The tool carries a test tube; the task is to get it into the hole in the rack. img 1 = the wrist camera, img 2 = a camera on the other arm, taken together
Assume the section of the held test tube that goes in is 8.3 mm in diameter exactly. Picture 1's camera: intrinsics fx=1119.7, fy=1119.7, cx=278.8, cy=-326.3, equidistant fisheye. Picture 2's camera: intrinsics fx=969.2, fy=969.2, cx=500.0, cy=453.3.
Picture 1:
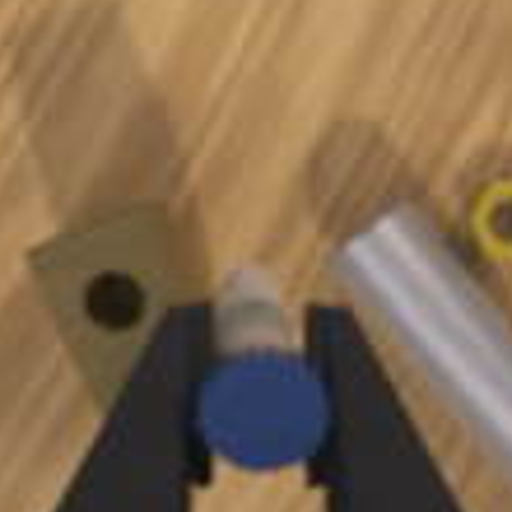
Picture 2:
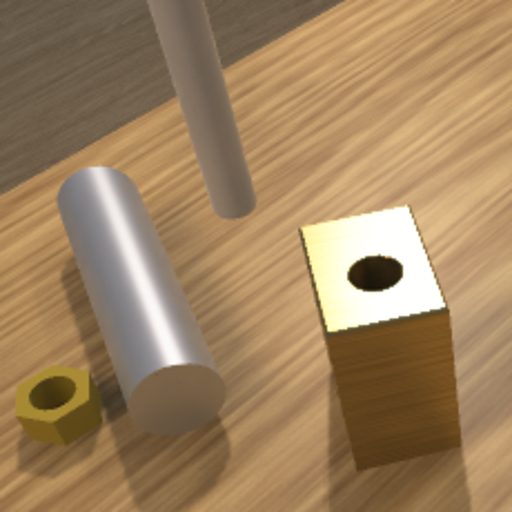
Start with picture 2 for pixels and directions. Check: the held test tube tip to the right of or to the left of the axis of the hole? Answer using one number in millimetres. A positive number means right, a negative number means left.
-23.0
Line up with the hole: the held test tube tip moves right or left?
Right
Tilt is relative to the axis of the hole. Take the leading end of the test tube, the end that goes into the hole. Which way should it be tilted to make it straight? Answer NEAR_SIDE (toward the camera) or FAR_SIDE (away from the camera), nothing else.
FAR_SIDE
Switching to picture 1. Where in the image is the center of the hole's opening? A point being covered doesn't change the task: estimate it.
(113, 301)
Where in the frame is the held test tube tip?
(249, 287)
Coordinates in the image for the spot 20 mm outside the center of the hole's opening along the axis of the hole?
(97, 312)
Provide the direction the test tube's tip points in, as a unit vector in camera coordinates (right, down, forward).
[-0.04, 0.42, 0.91]
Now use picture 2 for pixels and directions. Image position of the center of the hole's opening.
(375, 273)
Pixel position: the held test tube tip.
(235, 207)
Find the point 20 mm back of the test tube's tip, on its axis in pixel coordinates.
(206, 106)
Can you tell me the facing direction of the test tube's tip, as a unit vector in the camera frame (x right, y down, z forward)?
[0.04, 0.66, 0.75]
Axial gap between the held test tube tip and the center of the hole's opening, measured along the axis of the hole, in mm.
16.8 mm
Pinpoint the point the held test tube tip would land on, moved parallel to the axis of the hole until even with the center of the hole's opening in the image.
(256, 277)
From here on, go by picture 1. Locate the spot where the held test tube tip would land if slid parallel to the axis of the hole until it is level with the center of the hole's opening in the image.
(250, 280)
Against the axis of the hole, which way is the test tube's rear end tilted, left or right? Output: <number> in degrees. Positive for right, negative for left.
1
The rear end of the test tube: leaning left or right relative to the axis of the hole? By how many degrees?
1° right
